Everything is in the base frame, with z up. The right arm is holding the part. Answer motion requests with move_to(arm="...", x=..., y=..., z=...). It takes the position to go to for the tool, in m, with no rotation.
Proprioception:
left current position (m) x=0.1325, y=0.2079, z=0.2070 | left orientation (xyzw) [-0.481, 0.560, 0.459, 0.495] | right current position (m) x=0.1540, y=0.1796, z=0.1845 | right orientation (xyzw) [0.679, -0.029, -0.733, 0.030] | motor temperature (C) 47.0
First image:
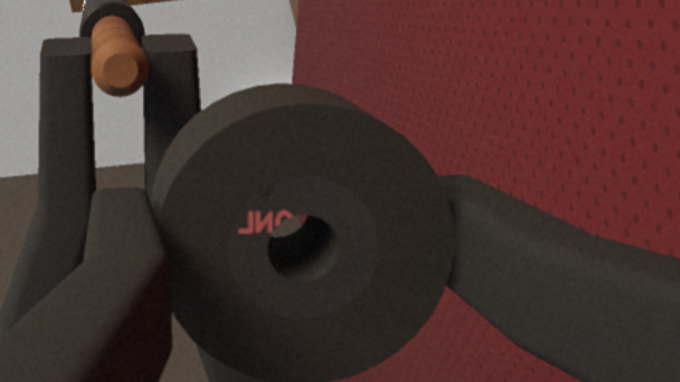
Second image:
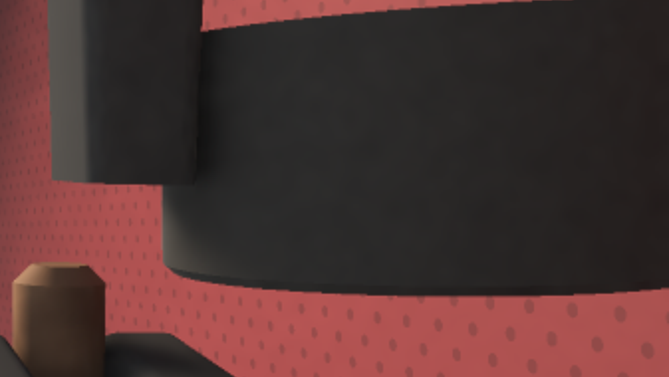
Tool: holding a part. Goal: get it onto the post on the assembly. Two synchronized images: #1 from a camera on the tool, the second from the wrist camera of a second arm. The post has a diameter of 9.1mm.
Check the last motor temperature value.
47.0 C
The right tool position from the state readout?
x=0.1540, y=0.1796, z=0.1845
